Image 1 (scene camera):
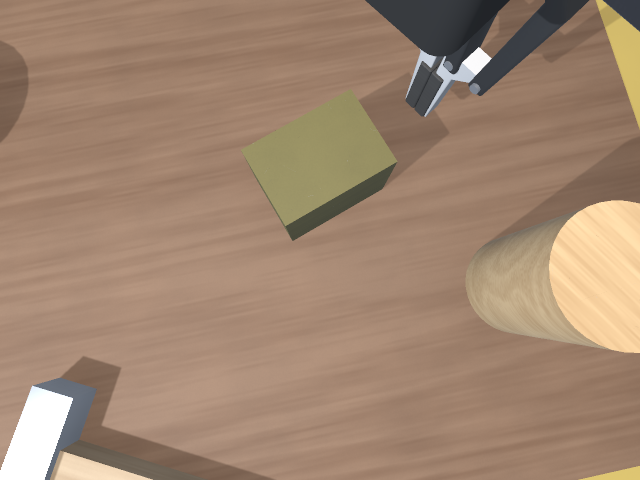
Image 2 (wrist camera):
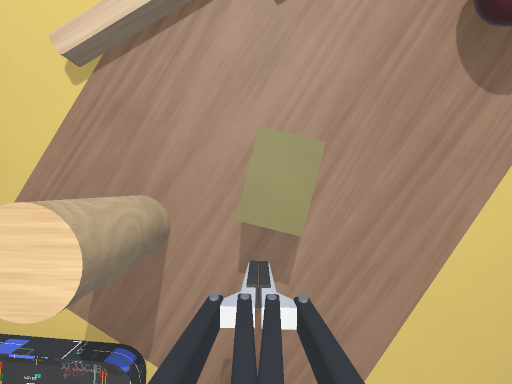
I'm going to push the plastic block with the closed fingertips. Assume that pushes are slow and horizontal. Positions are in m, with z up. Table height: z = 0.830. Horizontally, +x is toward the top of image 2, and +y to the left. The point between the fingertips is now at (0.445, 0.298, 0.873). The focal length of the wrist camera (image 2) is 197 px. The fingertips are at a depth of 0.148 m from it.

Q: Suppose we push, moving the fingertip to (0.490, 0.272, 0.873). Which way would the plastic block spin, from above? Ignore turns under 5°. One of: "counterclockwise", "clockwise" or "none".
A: counterclockwise
